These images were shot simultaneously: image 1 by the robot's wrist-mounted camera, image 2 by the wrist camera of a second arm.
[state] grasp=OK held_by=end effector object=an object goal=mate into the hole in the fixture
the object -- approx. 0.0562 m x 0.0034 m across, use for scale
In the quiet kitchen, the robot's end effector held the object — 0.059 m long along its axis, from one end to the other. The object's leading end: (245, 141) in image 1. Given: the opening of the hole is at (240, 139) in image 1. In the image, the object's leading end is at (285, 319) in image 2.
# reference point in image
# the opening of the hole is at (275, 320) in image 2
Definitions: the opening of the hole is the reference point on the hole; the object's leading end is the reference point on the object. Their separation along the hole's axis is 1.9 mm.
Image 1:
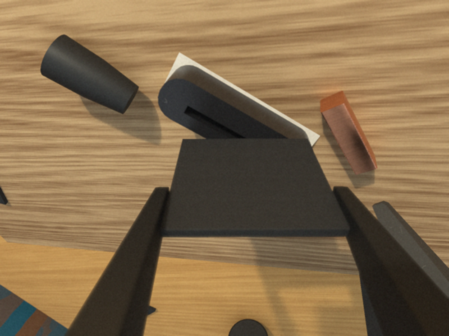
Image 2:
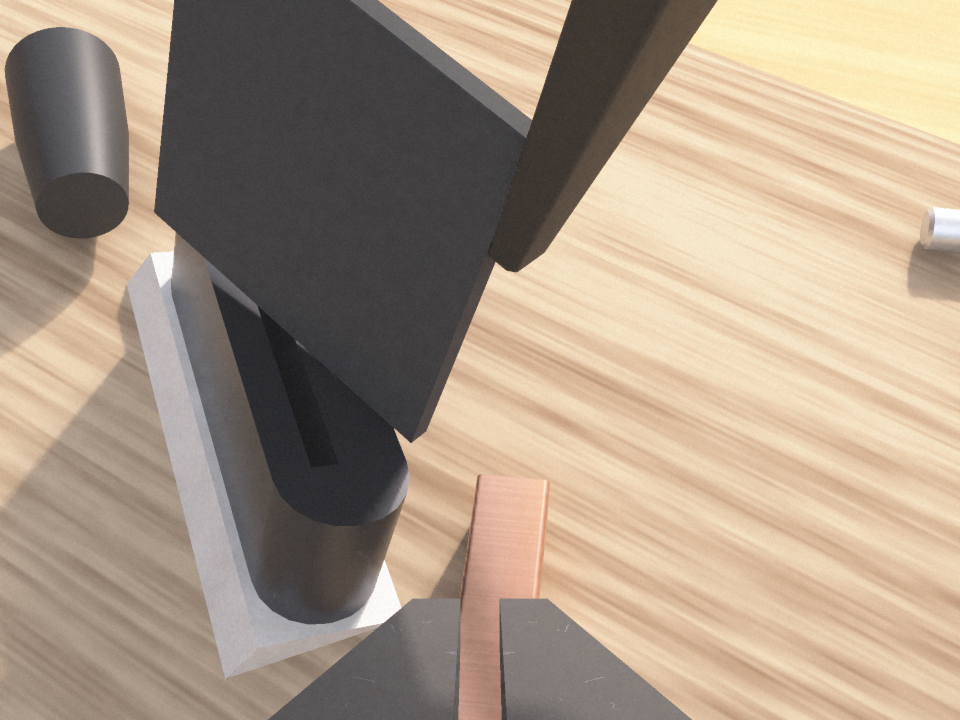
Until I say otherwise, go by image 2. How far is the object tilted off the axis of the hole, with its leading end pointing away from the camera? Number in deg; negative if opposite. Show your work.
If it were straight, the object would be seen about 45° from end-on
It's seen about 41° from end-on
Its back end leans 45 - 41 = 4° closer to the camera, so its leading end points farther from the camera
Answer: +4

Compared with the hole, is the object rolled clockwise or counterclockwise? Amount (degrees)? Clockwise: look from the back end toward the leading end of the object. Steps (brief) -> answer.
Across its leading end, its midline runs from (162, 208) to (418, 438)
Matched to the hole, that would run from (244, 188) to (333, 472)
So it's rolled about 30° counterclockwise
Answer: 30° counterclockwise

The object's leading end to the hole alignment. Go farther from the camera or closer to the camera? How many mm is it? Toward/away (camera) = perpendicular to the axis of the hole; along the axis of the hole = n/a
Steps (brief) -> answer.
Image 2: leading end at (285, 319), hole at (275, 320)
Image 1: leading end at (245, 141), hole at (240, 139)
Let g be the gap along the axis, d the offset away from image 2's camera, and s the offset to the right in image 2
s ≈ 1.5 mm
In image 2 it looks 0.5 mm out along the axis: 0.7 g + 0.71 d = 0.5
In image 1 it looks 0.8 mm out along the axis: 0.42 g - 0.7 d - 0.58 s = 0.8
Solving: g = 1.9 mm, d = -1.2 mm
Answer: 1.2 mm farther

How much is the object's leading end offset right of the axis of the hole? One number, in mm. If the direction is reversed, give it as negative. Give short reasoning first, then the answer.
Leading end at (285, 319), hole at (275, 320)
Gap along the axis ≈ 1.9 mm
Pushed straight in, it lands at (283, 327)
Its miss has a component of 9.6 px right
Scale that way ≈ 6.59 px/mm
Offset = 9.6 / 6.59 = 1.5 mm
Answer: +1.5

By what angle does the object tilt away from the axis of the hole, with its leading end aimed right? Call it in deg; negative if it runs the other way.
-1

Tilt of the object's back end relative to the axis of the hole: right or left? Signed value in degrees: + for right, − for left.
+1

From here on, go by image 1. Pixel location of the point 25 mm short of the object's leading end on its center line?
(248, 171)

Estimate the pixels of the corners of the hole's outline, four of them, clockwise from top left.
(187, 105), (294, 165), (289, 171), (183, 112)

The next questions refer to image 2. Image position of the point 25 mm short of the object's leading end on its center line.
(312, 203)

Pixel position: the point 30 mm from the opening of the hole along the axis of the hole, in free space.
(303, 169)

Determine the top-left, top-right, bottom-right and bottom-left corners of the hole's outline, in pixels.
(221, 199), (245, 197), (338, 463), (311, 467)

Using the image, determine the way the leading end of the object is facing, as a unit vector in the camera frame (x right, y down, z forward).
[-0.27, 0.61, 0.75]

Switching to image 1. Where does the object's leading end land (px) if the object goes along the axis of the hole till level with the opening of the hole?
(245, 140)

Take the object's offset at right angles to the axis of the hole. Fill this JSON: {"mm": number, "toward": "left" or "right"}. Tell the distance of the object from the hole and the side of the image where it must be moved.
{"mm": 1.9, "toward": "left"}
